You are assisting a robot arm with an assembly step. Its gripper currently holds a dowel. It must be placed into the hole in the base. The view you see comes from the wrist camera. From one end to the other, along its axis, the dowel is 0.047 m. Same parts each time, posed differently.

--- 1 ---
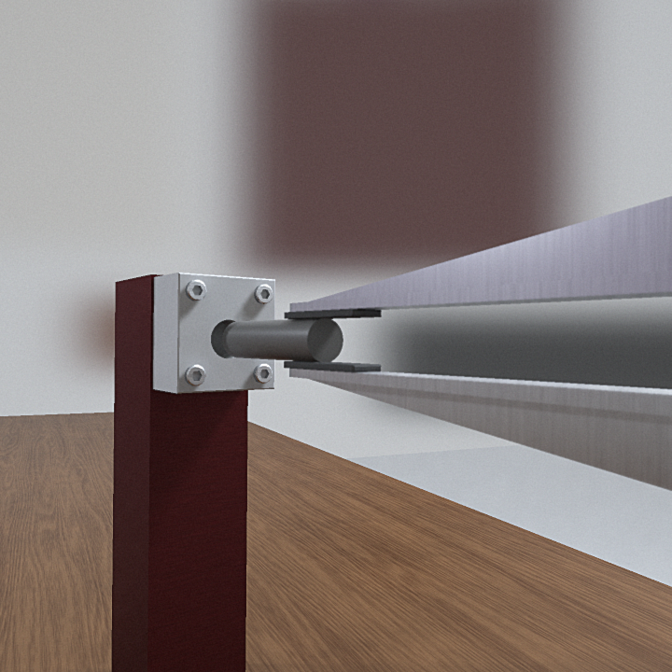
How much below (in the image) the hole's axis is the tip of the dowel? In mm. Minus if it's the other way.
0
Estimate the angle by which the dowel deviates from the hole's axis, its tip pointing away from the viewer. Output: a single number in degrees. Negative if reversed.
0
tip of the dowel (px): (238, 339)
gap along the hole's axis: 7 mm

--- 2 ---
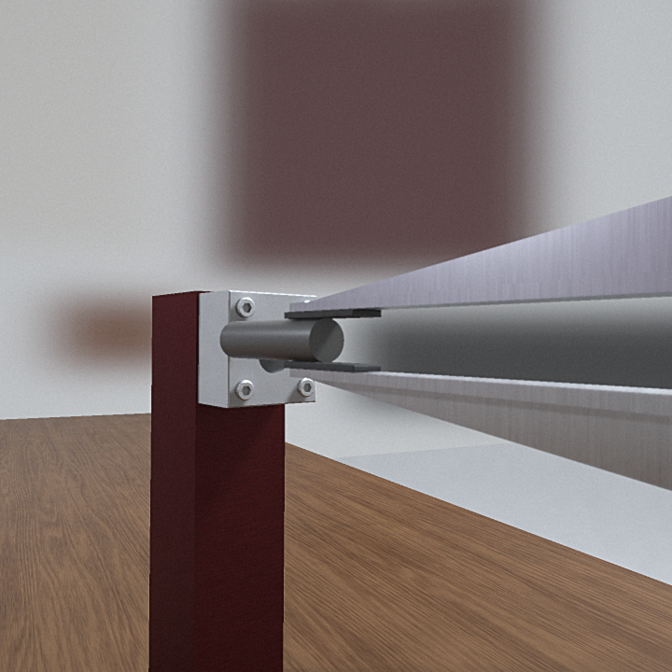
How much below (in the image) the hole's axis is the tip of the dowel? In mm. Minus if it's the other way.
-5
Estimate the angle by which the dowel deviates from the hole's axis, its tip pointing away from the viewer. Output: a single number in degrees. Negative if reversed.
0
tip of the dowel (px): (236, 339)
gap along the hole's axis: 3 mm

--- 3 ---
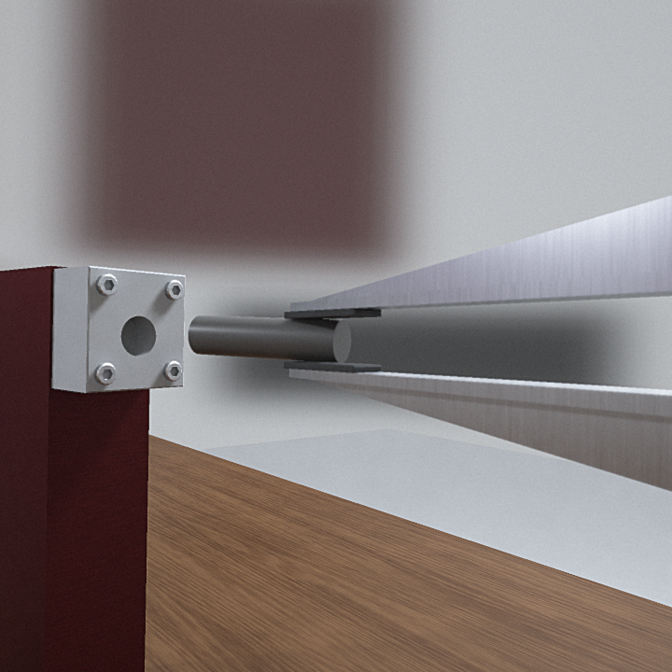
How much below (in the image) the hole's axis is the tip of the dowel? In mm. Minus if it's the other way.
-1
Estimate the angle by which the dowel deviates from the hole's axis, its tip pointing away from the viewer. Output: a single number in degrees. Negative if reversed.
-14
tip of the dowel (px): (200, 334)
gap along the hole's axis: 24 mm

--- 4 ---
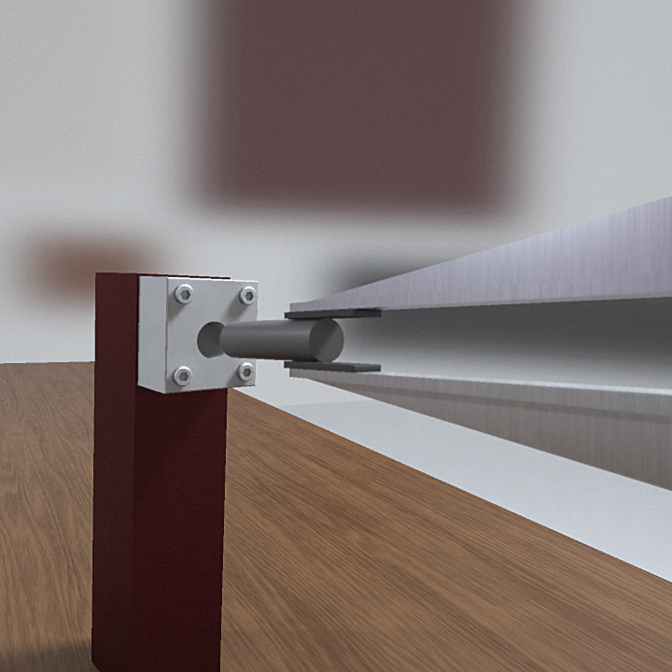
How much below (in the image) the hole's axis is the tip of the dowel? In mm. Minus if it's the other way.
-1
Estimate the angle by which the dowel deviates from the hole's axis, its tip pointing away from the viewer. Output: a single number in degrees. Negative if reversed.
+3
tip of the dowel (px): (236, 339)
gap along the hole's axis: 17 mm

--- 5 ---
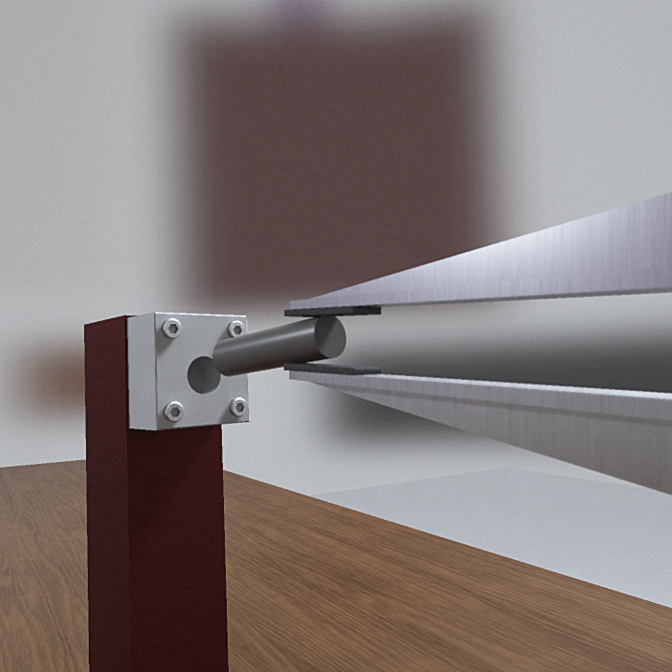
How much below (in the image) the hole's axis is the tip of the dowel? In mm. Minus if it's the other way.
-5
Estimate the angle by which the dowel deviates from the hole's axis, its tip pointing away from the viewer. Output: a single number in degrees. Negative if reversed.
-3
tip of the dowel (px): (228, 358)
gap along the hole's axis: 18 mm

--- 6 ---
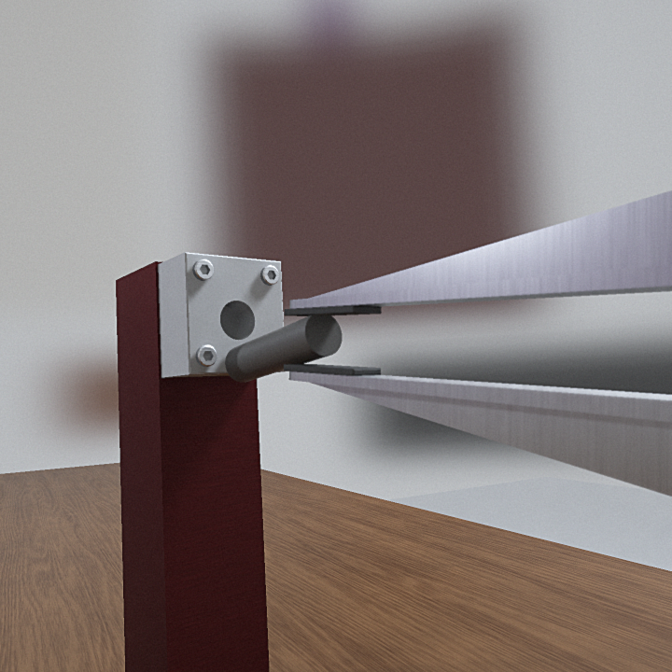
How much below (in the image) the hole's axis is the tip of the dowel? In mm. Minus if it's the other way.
+14
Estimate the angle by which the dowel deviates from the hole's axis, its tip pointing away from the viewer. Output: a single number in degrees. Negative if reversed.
+2
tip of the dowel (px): (241, 364)
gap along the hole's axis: 1 mm

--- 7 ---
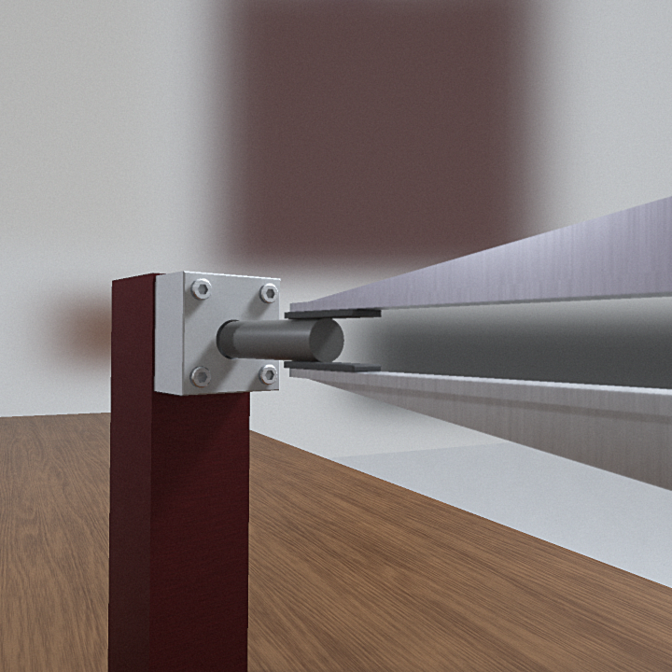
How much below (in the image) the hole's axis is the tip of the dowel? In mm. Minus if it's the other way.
0
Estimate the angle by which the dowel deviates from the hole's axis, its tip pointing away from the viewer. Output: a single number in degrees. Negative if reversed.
0
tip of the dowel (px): (236, 339)
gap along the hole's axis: 1 mm

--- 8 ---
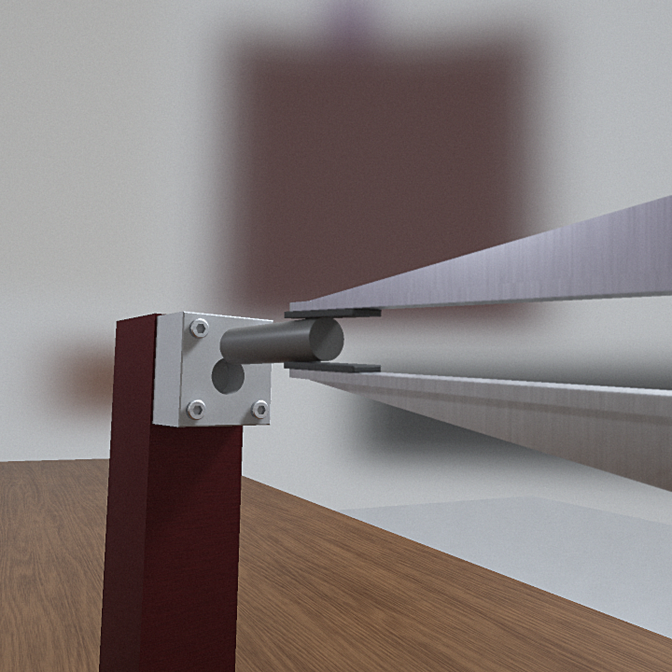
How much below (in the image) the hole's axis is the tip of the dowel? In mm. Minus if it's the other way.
-10
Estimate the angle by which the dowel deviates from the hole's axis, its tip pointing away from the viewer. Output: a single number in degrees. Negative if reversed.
0
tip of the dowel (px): (236, 346)
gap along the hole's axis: 16 mm
